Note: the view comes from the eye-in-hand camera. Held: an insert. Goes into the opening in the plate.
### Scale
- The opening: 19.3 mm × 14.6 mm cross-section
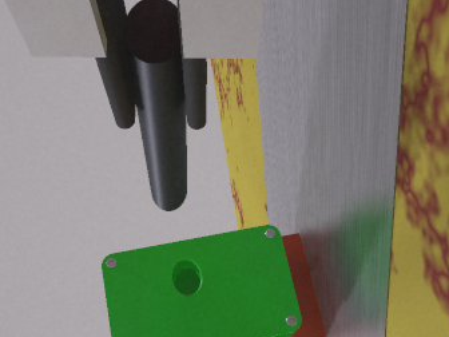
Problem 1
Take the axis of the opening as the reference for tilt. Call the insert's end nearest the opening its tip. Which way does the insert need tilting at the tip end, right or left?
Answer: Right

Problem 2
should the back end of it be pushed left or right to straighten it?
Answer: left

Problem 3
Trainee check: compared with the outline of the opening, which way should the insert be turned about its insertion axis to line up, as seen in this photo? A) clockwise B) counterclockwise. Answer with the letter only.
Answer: B

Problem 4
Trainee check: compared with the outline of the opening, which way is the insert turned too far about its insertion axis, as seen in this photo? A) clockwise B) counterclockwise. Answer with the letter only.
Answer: A

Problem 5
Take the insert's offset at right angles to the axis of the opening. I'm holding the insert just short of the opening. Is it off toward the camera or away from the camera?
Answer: It's off away from the camera.

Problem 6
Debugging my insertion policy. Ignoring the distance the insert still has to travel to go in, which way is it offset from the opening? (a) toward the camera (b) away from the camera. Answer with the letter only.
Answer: b
